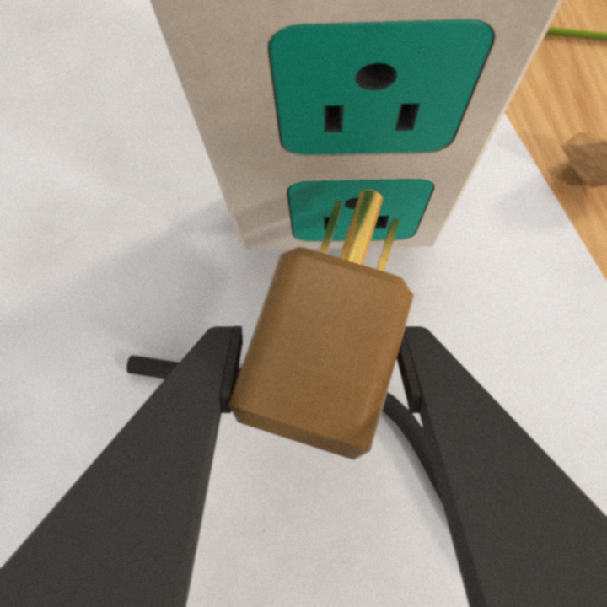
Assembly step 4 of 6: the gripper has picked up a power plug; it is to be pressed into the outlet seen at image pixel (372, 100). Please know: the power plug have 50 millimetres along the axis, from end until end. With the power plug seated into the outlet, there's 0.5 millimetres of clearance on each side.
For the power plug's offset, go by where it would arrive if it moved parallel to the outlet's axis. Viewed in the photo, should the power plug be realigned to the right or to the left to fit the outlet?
Right
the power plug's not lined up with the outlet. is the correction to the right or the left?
to the right
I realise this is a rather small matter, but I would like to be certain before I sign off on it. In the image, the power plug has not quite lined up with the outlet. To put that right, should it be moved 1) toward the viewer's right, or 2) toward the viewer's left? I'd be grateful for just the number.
1
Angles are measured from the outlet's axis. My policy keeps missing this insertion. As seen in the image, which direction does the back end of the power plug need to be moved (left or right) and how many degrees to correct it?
Right, 18 degrees
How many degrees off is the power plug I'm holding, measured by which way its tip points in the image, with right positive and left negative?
18°
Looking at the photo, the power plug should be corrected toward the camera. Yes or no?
Yes
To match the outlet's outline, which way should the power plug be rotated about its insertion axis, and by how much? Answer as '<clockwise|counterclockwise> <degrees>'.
counterclockwise 2
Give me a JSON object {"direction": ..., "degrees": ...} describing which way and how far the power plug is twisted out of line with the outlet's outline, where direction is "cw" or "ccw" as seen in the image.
{"direction": "cw", "degrees": 2}
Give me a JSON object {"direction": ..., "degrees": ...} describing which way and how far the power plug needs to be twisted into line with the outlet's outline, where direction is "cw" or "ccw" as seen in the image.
{"direction": "ccw", "degrees": 2}
